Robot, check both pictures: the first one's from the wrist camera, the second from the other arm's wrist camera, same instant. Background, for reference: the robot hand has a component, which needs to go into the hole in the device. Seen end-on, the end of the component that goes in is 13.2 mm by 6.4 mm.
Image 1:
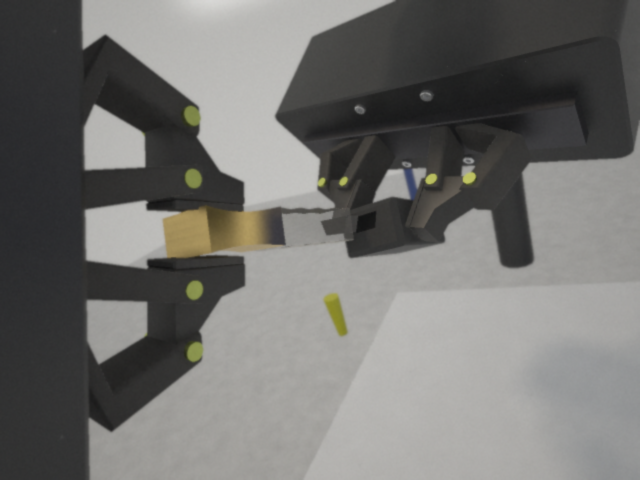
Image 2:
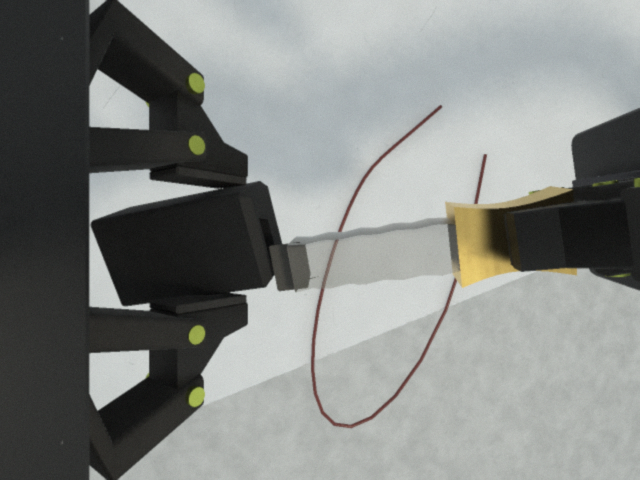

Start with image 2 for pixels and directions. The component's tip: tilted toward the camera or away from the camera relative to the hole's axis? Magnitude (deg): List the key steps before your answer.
If it were straight, the component would be seen about 71° from end-on
It's seen about 73° from end-on
Its tail end leans 73 - 71 = 2° away from the camera, so its tip points toward the camera
Final answer: Toward, 2°

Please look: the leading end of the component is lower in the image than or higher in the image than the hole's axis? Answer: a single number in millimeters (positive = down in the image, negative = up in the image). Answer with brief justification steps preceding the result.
Tip at (276, 266), hole at (268, 237)
Gap along the axis ≈ 0.4 mm
Pushed straight in, it lands at (274, 266)
Its miss has a component of 28.9 px down in the image
Scale that way ≈ 3.52 px/mm
Offset = 28.9 / 3.52 = 8.2 mm
Final answer: 8.2

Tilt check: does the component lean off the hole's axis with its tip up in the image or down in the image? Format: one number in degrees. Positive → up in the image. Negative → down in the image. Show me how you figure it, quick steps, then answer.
Tip at (276, 266)
50 mm back along its center line: (457, 242)
If it were straight, that would be at (458, 239)
The difference has a component of 3.7 px down in the image
At about 3.83 px/mm, that's 3.7 / 3.83 = 1.0 mm
Its tail end leans asin(1.0 / 50) = 1° that way, so its tip points up in the image
Final answer: 1

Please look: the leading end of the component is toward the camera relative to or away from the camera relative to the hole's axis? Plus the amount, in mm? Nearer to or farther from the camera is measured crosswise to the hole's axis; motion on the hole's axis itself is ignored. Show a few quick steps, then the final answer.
Image 2: tip at (276, 266), hole at (268, 237)
Image 1: tip at (346, 225), hole at (364, 222)
Let g be the gap along the axis, d the offset away from image 2's camera, and s the offset downward in image 2
s ≈ 8.2 mm
In image 2 it looks 0.8 mm out along the axis: 0.94 g + 0.34 d - 0.01 s = 0.8
In image 1 it looks 1.5 mm across the axis (down is positive): 1.0 d - 0.01 s = 1.5
Solving: g = 0.4 mm, d = 1.6 mm
Final answer: Away, 1.6 mm

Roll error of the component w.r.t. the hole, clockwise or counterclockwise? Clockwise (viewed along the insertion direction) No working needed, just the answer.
Clockwise
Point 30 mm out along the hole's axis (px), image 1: (319, 221)
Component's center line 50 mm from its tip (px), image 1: (257, 230)
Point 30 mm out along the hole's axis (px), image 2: (374, 220)
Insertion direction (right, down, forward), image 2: [-0.96, 0.15, 0.21]
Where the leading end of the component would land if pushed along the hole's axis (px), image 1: (347, 225)

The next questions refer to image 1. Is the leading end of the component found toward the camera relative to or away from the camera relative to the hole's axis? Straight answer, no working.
Away

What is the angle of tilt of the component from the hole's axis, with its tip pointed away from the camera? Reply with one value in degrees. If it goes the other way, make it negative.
-1
